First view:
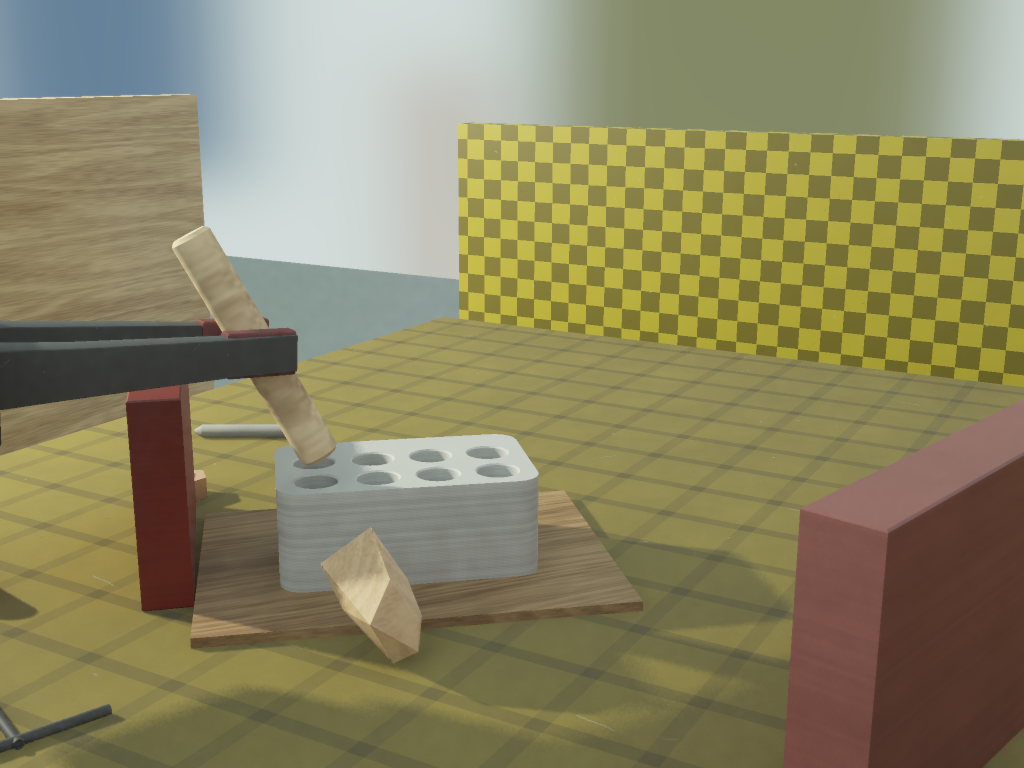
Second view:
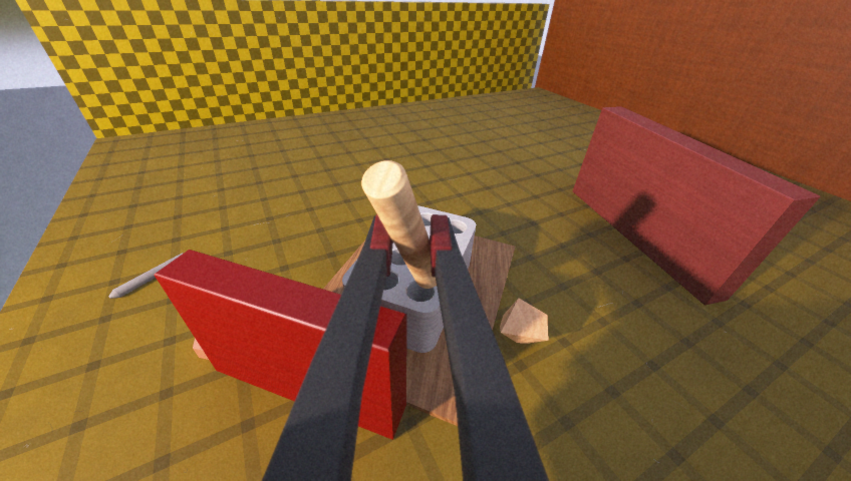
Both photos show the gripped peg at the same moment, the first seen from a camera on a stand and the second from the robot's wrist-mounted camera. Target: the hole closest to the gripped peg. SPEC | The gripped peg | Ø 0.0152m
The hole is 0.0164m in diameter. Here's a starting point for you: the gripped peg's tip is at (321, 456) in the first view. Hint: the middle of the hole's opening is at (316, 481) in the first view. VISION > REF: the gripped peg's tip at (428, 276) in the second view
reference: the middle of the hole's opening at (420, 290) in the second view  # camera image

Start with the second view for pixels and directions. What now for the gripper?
Tilt the gripped peg's tail end 11° right and 25° farther from the camera, pivoting on its leading end. Shift the gripped peg 4.2 mm left and 0.7 mm closer to the camera. Then slide it straight in.
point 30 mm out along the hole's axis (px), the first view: (313, 405)
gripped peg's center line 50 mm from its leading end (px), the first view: (253, 342)
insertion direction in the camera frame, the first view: [0.00, 0.97, 0.25]
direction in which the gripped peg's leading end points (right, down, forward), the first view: [0.45, 0.85, 0.27]
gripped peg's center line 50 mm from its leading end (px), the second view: (410, 237)
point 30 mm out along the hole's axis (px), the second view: (422, 252)
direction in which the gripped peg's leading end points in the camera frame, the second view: [0.17, 0.44, 0.88]
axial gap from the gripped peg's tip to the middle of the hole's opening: 11.0 mm
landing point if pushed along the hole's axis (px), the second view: (427, 289)
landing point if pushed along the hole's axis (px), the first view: (322, 483)
